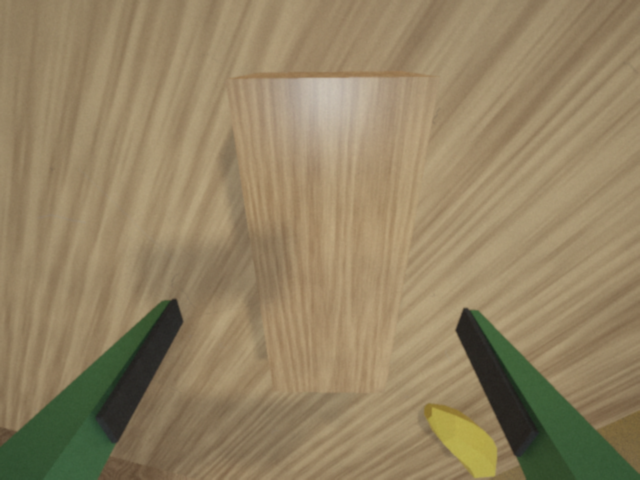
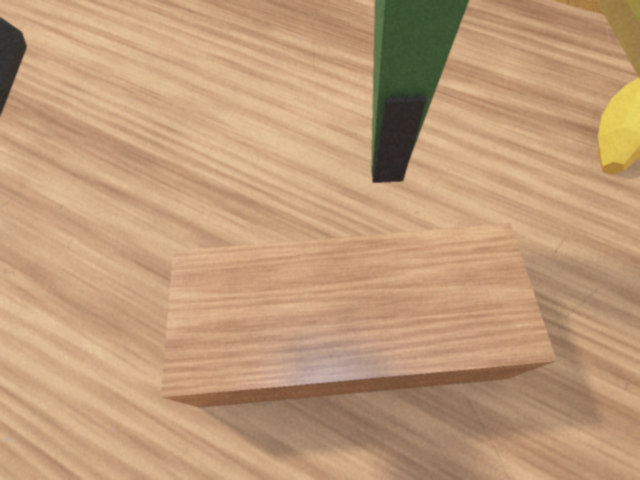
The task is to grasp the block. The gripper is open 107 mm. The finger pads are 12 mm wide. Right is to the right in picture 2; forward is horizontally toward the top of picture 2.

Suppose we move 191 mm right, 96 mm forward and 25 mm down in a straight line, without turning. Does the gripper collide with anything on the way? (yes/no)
yes
